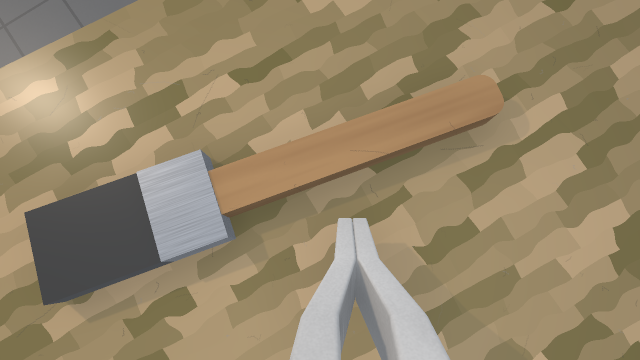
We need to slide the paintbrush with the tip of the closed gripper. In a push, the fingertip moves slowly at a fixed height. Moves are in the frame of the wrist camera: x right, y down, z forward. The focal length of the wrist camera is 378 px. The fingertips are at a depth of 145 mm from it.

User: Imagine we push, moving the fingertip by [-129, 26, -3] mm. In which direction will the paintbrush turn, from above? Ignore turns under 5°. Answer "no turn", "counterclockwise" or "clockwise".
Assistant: no turn

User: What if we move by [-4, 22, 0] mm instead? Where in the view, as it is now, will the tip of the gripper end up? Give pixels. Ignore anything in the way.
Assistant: [339, 295]

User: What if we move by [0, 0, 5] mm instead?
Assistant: [350, 237]

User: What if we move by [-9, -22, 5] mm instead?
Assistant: [329, 180]

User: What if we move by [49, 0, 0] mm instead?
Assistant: [478, 239]
